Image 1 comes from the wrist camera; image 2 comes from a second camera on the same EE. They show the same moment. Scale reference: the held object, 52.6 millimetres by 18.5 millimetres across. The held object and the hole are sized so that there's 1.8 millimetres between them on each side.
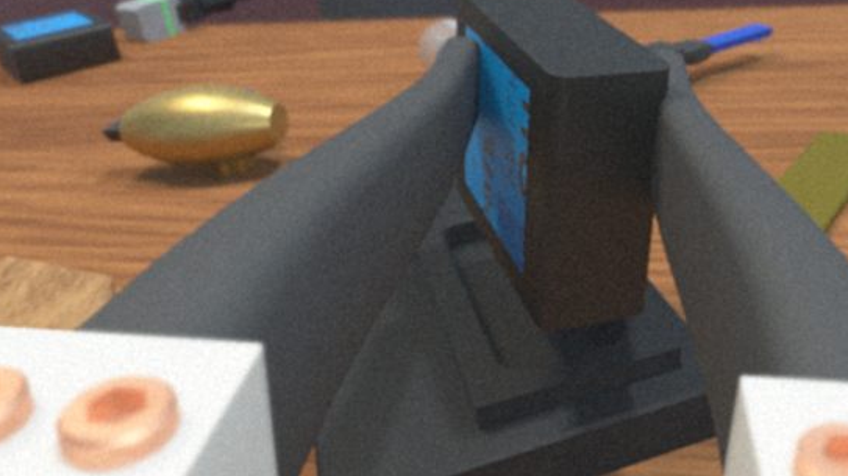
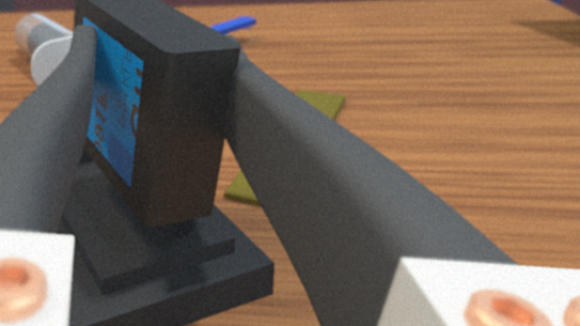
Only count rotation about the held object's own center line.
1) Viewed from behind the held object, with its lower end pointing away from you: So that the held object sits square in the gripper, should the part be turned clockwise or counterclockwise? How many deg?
clockwise, 24 degrees

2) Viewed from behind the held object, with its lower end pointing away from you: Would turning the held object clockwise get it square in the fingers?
yes

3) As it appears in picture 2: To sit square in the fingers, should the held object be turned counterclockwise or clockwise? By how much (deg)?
clockwise, 24 degrees
